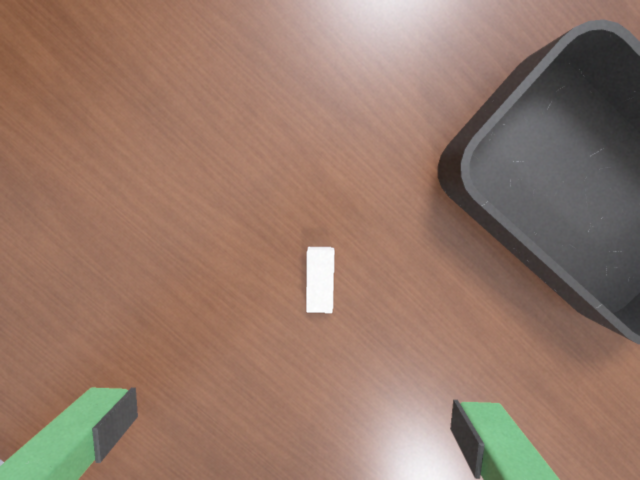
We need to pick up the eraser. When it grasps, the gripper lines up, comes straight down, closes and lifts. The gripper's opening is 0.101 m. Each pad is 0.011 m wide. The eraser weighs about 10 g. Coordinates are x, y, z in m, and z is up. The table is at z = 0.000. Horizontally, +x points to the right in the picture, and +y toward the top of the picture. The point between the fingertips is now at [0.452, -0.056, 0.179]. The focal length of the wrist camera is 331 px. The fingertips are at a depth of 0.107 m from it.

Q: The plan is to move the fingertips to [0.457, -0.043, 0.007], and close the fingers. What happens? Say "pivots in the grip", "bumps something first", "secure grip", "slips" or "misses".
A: secure grip
